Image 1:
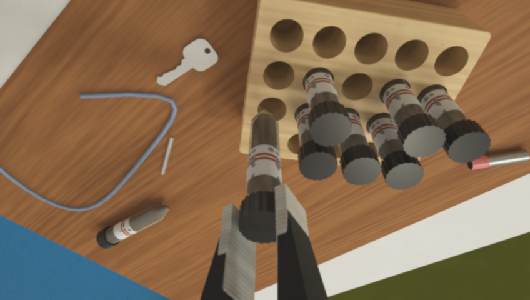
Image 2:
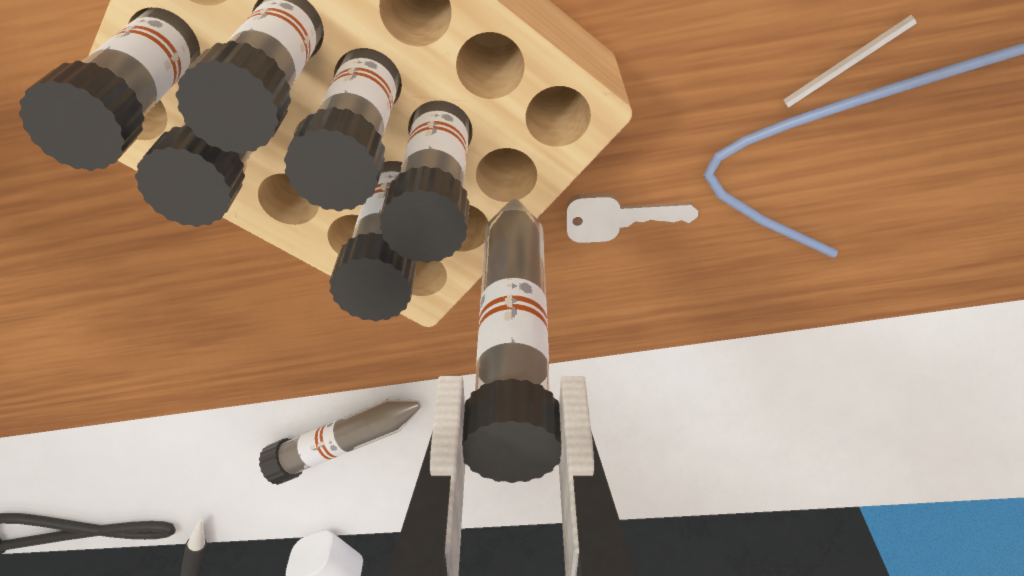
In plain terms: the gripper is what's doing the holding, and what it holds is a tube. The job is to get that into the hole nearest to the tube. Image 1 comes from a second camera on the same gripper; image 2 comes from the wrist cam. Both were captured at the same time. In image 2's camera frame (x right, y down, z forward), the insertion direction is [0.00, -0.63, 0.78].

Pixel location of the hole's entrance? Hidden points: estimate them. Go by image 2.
x=506, y=175
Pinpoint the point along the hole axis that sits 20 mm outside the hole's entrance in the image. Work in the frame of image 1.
x=272, y=128
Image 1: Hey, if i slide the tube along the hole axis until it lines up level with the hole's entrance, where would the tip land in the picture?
x=264, y=105
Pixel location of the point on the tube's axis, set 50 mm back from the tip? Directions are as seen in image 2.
x=513, y=321
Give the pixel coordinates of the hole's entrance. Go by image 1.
x=272, y=110
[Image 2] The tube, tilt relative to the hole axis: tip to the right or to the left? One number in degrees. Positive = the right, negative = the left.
0.6
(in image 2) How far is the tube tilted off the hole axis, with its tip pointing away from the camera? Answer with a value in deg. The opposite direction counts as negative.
-1.3
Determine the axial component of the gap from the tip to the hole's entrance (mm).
8 mm
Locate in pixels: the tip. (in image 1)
x=264, y=112
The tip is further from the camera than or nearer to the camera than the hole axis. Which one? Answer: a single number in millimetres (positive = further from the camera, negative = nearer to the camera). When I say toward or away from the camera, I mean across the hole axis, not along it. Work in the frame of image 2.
5
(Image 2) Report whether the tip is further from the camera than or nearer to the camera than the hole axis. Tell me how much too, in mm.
Further, 5 mm
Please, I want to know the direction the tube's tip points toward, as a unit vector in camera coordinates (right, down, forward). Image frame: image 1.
[0.00, -0.61, 0.79]
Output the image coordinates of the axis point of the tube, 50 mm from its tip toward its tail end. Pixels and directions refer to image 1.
x=264, y=165
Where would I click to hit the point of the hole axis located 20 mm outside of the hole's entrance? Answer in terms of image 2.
x=506, y=212
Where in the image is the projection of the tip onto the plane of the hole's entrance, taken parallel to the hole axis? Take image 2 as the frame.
x=514, y=191
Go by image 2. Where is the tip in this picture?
x=514, y=204
